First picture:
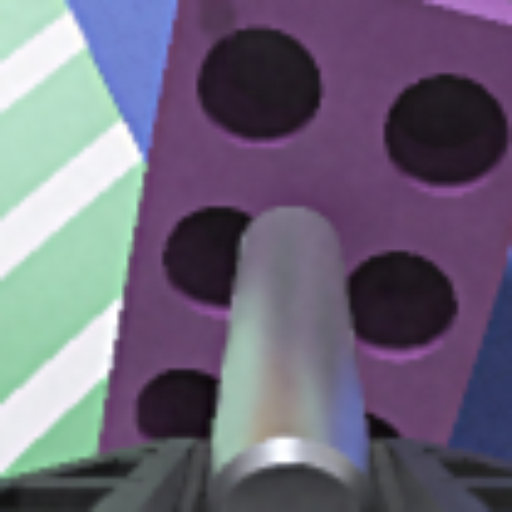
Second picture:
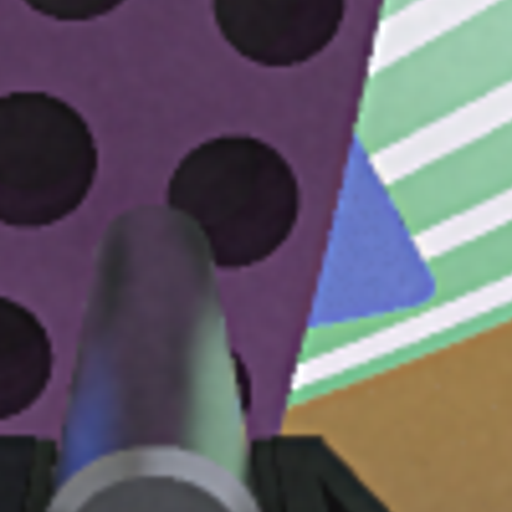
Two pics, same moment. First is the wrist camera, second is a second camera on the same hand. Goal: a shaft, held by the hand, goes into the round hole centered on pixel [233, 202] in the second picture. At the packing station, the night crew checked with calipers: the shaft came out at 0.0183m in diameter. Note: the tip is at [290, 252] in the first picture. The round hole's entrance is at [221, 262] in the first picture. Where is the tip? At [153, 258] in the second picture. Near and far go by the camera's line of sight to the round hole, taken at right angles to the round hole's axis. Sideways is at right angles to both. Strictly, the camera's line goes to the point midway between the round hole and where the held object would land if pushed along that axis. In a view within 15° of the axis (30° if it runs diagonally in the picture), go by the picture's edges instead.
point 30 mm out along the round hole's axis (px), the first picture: [192, 323]
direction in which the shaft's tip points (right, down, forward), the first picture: [0.00, -0.42, 0.91]
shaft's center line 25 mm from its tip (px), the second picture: [153, 305]
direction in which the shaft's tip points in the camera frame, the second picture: [0.00, -0.05, 1.00]
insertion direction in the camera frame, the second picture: [-0.11, -0.01, 0.99]
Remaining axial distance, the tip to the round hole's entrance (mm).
Hard to tell at this size: about 0 to 20 mm. A closer look would help.
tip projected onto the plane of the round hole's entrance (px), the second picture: [146, 242]
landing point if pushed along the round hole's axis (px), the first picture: [296, 233]
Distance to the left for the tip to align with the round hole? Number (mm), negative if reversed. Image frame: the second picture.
-14.5
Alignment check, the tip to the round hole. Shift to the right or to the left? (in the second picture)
right
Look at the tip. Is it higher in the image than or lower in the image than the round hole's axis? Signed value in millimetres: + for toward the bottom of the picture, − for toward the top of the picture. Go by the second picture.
6.5
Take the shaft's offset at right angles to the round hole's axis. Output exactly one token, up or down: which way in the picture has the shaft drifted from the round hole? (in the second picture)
down
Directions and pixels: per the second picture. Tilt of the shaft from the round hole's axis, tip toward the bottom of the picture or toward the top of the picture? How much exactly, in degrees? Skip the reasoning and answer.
up, 2 deg
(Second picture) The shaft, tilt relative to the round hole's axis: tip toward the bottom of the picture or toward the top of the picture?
up
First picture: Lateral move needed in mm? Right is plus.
-11.2 mm
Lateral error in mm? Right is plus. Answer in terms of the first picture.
11.2 mm
